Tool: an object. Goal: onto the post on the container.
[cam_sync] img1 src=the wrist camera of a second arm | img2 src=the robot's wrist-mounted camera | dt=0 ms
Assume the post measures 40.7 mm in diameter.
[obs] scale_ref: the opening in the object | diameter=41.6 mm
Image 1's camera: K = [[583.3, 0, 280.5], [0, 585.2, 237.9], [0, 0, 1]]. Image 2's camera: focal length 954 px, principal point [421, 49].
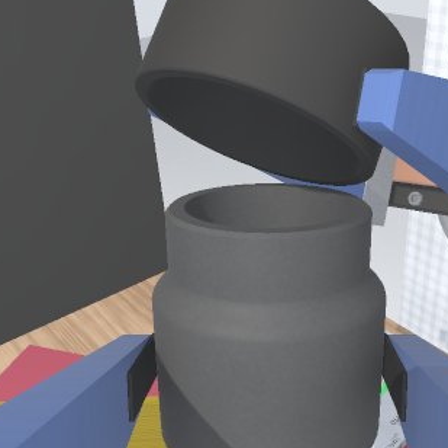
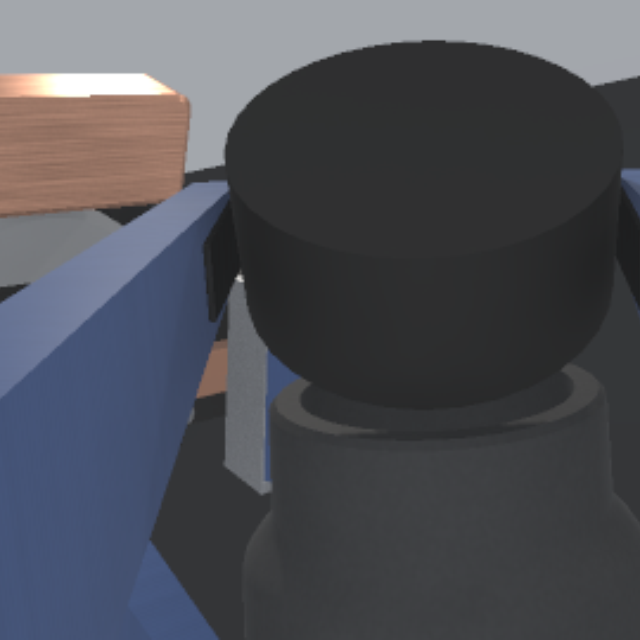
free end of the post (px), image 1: [268, 204]
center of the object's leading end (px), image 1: [253, 136]
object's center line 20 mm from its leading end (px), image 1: [289, 40]
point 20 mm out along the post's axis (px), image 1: [268, 100]
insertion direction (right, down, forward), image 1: [0.00, 0.95, 0.30]
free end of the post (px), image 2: [436, 387]
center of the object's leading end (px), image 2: [428, 267]
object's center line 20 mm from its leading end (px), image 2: [423, 135]
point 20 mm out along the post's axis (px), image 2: [428, 222]
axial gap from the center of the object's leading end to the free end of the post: 14 mm
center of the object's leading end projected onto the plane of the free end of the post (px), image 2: [434, 378]
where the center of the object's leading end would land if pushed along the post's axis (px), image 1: [254, 208]
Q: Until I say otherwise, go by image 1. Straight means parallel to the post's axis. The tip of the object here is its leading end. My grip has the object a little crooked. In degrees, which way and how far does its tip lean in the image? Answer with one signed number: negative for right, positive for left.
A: 20.3°
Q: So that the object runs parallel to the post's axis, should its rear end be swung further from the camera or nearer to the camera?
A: nearer
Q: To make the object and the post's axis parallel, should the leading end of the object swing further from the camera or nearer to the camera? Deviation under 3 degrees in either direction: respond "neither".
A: further
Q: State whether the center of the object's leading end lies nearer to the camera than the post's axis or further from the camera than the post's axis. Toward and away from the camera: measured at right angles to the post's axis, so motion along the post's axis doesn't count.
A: nearer
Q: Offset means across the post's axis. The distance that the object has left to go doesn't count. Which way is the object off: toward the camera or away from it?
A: Toward the camera, 4 mm.
